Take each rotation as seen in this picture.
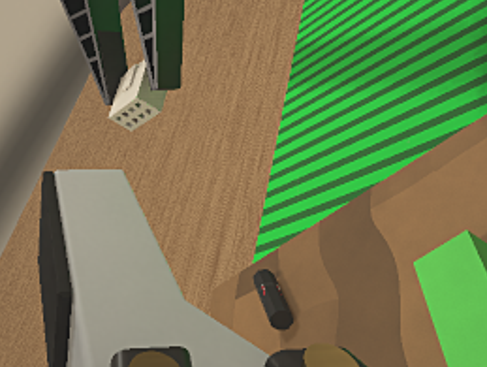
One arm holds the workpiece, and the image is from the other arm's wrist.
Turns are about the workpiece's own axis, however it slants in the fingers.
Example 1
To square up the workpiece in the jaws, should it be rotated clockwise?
yes

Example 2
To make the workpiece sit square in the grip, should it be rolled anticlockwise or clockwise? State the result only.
clockwise
